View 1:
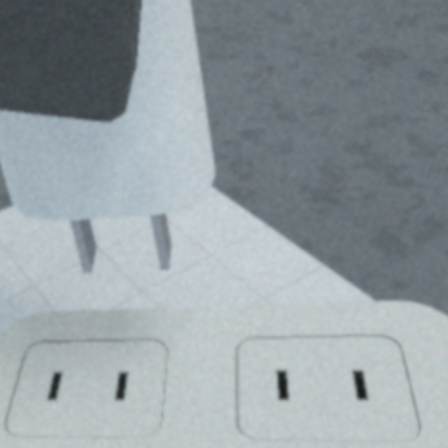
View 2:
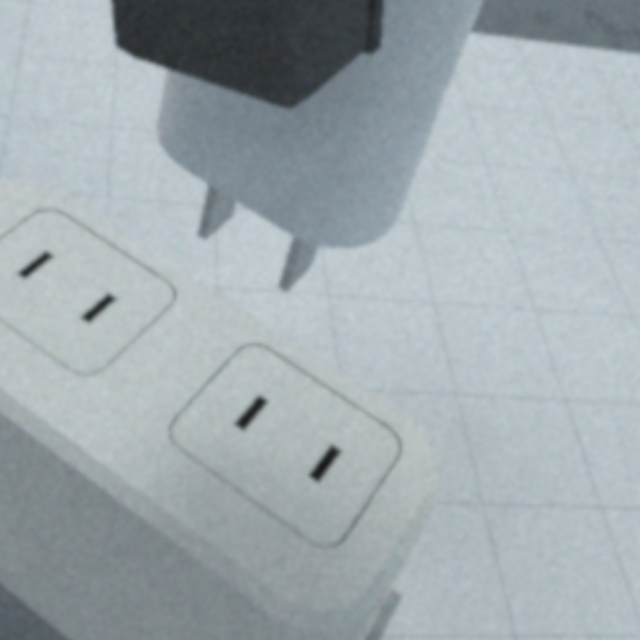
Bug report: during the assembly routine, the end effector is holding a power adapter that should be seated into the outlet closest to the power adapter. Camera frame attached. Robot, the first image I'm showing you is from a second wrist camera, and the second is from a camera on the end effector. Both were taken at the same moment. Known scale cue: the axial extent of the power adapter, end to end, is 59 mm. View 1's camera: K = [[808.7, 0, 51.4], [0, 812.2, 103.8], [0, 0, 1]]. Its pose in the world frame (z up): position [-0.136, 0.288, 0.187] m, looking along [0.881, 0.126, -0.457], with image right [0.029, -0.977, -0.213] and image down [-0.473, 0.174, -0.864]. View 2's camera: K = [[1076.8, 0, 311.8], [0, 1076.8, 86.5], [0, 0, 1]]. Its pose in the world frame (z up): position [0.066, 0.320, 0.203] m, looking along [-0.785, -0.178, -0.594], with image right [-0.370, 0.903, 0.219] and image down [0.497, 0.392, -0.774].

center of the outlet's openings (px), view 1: [88, 385]
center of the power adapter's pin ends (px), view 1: [128, 260]
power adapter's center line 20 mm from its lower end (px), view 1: [106, 158]
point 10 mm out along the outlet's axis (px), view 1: [77, 346]
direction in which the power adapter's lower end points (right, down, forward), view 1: [0.21, 0.86, 0.46]
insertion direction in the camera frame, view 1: [0.21, 0.86, 0.46]
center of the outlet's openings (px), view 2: [287, 437]
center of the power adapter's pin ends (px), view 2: [254, 252]
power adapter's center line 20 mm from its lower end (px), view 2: [285, 137]
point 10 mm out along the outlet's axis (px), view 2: [302, 395]
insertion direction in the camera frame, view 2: [-0.22, 0.77, 0.59]
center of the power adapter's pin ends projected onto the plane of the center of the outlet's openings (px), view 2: [216, 388]
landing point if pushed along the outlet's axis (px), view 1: [155, 385]
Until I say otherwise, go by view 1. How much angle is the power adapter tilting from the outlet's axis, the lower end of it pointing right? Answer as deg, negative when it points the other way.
0
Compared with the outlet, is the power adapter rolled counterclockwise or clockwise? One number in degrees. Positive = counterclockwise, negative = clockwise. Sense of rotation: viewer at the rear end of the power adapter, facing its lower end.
0
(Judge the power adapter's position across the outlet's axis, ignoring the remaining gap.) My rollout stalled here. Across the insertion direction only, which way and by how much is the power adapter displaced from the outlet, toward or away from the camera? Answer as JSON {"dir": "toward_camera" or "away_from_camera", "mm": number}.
{"dir": "toward_camera", "mm": 3.8}
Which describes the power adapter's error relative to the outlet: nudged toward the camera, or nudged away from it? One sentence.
It's nudged toward the camera.
